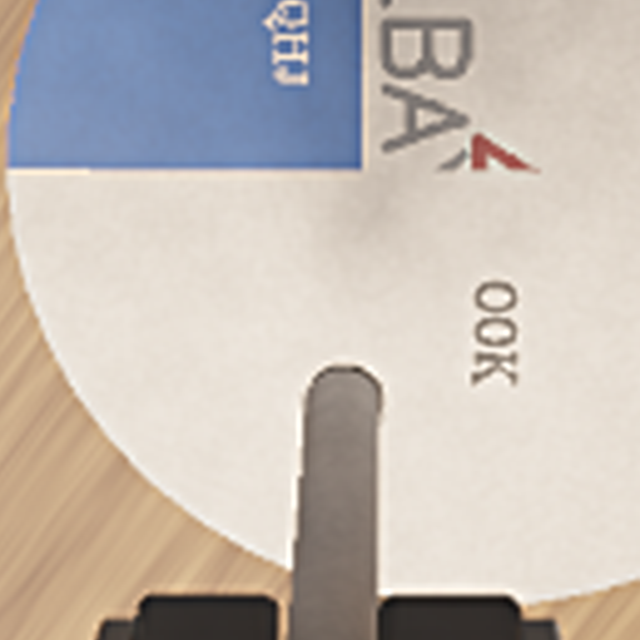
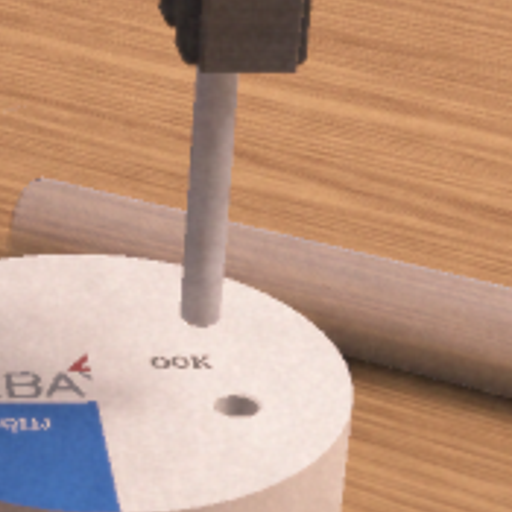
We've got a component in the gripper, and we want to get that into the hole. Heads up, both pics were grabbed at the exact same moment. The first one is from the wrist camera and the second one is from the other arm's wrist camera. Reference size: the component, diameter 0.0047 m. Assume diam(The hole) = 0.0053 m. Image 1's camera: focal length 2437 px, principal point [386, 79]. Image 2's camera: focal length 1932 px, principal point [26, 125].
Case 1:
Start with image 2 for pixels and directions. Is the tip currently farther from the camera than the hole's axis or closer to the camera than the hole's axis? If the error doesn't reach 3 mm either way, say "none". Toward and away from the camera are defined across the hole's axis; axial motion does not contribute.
none

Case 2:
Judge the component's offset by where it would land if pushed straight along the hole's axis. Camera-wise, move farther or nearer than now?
Farther

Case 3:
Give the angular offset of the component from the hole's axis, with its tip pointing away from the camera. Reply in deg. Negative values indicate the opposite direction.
0

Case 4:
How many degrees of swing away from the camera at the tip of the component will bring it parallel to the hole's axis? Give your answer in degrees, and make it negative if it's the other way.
0

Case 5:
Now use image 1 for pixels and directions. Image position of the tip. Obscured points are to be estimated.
[342, 400]

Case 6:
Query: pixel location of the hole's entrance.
[344, 402]

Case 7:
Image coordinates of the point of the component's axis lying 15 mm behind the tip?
[337, 509]

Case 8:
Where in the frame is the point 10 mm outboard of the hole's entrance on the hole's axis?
[342, 466]

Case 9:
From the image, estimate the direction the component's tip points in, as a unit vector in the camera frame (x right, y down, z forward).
[0.00, -0.28, 0.96]

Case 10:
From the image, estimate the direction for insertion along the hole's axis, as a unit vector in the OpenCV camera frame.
[0.00, -0.28, 0.96]

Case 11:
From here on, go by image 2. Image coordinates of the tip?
[199, 320]

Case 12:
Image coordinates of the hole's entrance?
[236, 404]

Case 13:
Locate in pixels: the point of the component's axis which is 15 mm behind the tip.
[208, 201]

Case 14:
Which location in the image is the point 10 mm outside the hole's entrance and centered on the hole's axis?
[242, 328]

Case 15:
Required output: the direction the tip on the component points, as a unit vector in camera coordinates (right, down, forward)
[-0.03, 0.92, 0.38]

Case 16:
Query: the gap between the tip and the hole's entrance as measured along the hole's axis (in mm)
11.1

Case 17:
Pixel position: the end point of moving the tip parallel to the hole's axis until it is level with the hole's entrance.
[193, 404]

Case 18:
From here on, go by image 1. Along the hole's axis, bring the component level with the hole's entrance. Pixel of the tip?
[345, 331]

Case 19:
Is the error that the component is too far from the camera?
No
